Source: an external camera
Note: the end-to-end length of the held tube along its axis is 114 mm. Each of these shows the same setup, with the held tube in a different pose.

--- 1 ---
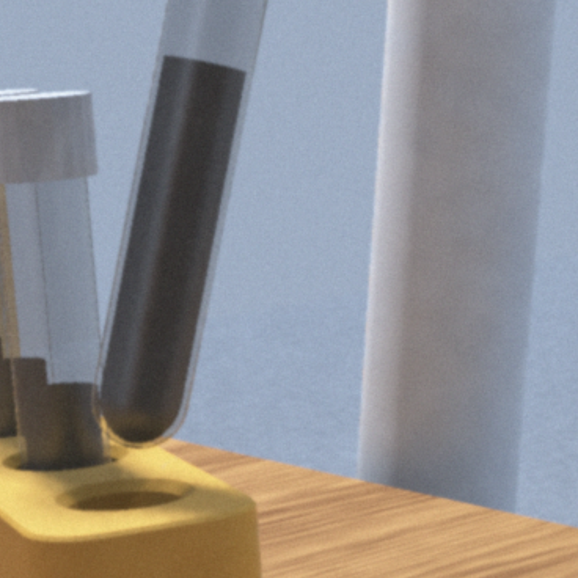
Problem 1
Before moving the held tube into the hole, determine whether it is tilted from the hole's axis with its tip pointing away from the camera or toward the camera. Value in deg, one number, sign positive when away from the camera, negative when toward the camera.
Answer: -4
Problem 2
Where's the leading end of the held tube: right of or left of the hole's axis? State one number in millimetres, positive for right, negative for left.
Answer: 1.7
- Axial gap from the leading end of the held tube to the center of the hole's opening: 6.6 mm

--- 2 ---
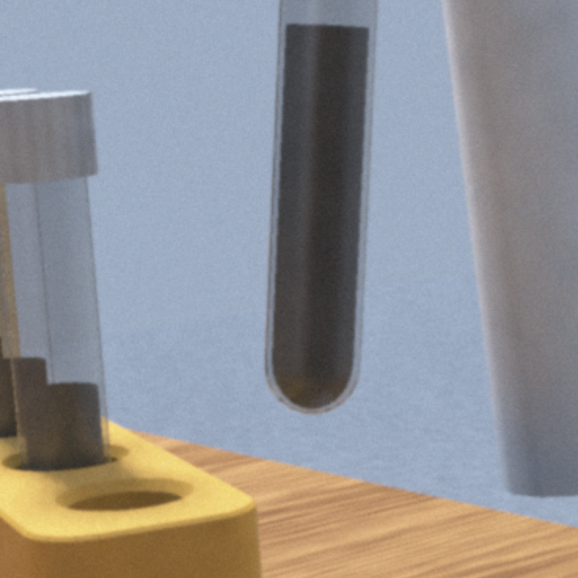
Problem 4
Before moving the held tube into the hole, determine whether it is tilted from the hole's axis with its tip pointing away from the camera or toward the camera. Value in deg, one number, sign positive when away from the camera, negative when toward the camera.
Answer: -2
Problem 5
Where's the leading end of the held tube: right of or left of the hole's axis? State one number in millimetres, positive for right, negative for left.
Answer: 31.2
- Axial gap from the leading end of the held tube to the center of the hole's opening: 9.2 mm

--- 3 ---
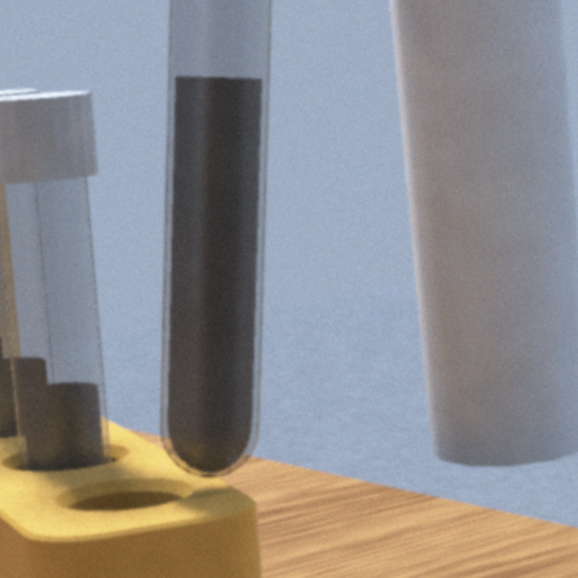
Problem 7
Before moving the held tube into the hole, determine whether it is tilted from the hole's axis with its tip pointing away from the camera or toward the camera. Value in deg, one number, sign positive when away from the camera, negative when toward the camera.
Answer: -1
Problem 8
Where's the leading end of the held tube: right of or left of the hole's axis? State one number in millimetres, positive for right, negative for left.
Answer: 13.6
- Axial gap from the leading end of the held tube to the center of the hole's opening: 2.6 mm

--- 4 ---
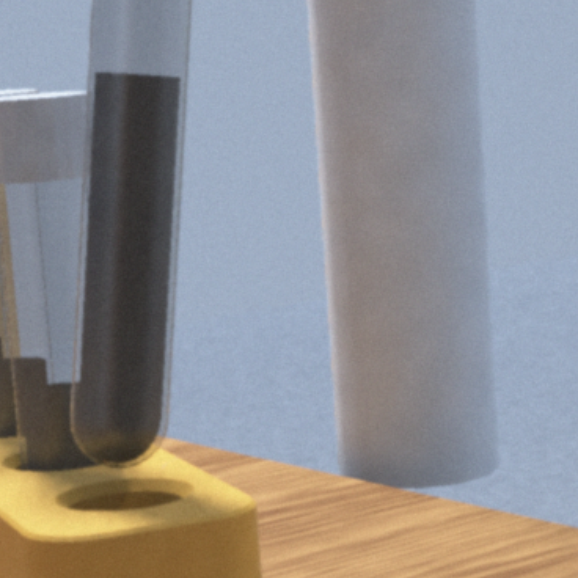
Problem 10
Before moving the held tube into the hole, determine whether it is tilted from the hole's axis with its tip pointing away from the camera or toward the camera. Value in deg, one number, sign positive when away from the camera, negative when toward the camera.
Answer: -2
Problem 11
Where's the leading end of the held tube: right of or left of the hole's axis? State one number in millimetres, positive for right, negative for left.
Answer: -0.8
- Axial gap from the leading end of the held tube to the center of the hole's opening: 3.9 mm

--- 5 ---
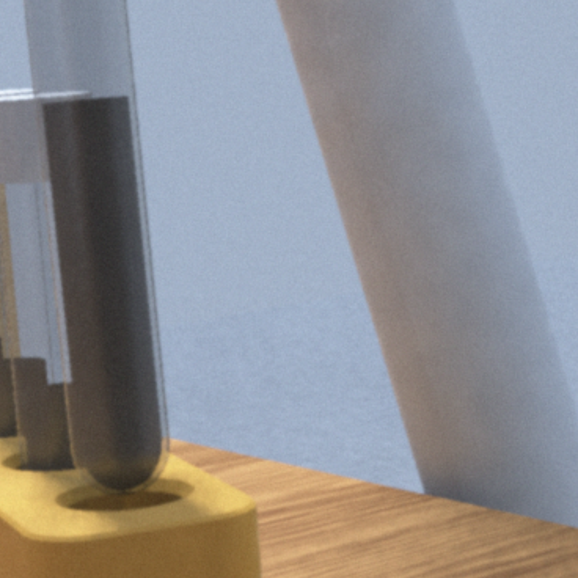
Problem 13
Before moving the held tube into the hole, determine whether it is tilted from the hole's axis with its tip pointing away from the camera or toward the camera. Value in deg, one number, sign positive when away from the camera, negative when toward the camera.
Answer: -1
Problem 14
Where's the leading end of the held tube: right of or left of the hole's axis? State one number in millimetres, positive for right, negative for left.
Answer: 0.1
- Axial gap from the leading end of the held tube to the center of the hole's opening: 0.2 mm

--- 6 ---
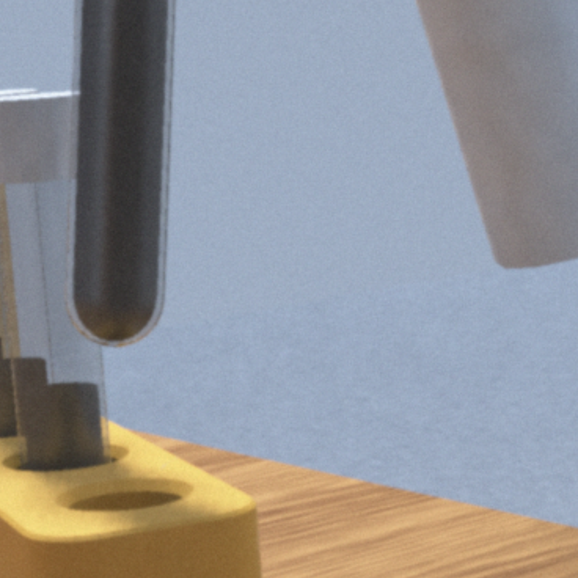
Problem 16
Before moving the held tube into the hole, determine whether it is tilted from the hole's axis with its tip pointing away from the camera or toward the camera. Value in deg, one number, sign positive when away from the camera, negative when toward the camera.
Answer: -5
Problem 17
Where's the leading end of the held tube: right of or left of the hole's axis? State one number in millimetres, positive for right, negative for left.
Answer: 0.2
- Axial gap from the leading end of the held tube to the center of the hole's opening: 24.2 mm

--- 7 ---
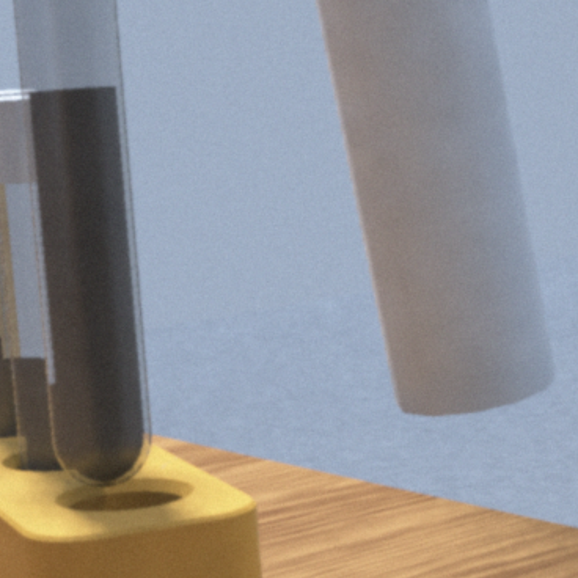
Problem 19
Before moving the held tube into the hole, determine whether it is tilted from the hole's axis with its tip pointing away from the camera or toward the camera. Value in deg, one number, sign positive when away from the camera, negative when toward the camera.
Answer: 0
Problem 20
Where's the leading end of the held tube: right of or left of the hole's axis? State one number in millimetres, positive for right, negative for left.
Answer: -2.8
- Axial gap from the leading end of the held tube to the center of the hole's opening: 1.9 mm

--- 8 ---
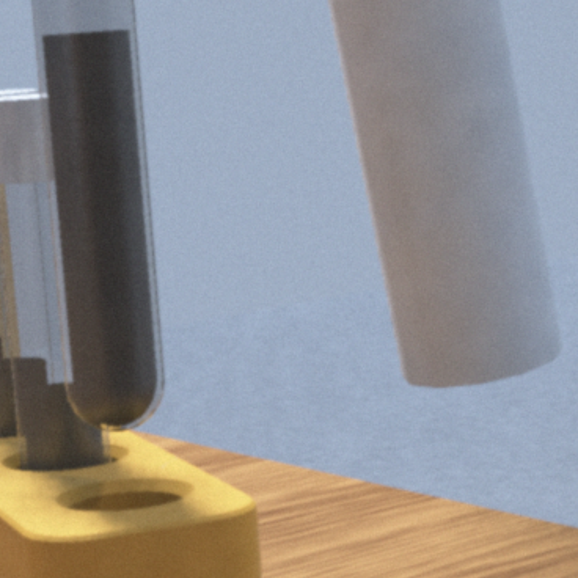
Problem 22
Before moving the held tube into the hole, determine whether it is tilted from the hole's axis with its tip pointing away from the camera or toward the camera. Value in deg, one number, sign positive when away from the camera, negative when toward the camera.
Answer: 0
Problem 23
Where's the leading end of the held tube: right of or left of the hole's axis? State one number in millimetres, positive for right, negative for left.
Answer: 0.0
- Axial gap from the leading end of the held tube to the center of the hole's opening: 10.6 mm
